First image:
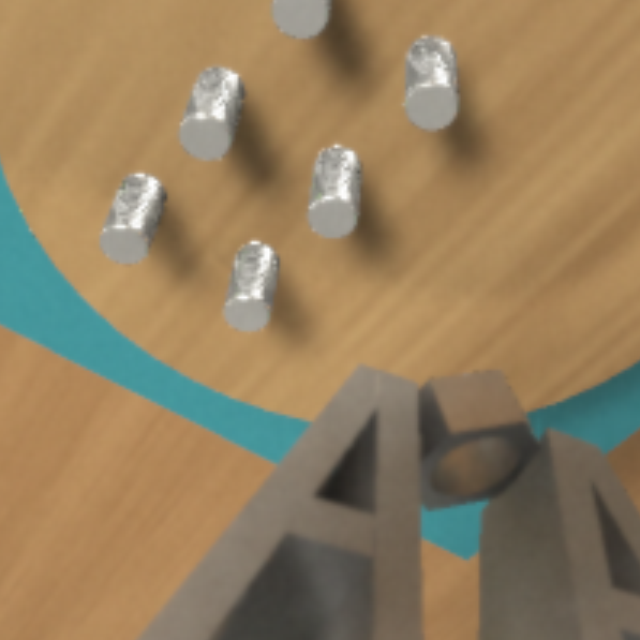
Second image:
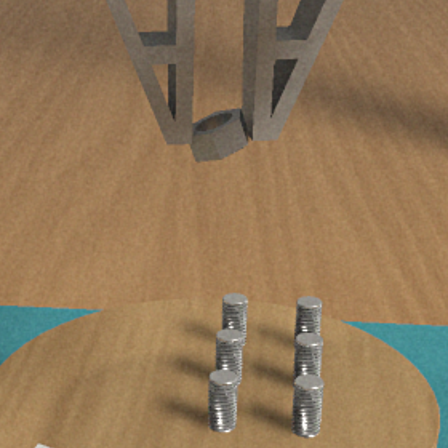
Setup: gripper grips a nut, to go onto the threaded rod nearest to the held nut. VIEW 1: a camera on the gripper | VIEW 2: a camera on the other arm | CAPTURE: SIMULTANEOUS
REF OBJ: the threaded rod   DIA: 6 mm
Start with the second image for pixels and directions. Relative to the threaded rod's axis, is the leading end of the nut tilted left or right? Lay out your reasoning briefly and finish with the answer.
Leading end at (223, 148)
10 mm back along its center line: (204, 95)
If it were straight, that would be at (224, 91)
The difference has a component of 20.2 px left
At about 5.85 px/mm, that's 20.2 / 5.85 = 3.5 mm
Its back end leans asin(3.5 / 10) = 20° that way, so its leading end points right
Answer: Right
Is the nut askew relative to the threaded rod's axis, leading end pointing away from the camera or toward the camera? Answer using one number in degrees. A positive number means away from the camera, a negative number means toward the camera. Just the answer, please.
3
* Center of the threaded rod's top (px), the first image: (431, 107)
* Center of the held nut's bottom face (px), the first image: (452, 412)
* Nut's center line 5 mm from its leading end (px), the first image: (474, 466)
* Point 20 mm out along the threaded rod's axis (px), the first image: (431, 212)
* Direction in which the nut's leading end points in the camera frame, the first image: [-0.32, -0.73, 0.61]
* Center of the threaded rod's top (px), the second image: (223, 376)
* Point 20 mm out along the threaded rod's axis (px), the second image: (226, 285)
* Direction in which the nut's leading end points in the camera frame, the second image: [0.37, 0.79, 0.49]
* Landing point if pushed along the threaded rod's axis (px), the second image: (216, 378)
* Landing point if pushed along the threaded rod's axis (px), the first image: (445, 107)
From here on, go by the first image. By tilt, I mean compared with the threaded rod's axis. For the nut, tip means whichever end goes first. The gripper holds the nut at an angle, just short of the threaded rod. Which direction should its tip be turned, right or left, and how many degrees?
Right, 18 degrees
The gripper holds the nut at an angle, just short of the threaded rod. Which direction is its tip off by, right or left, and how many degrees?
Left, 18 degrees
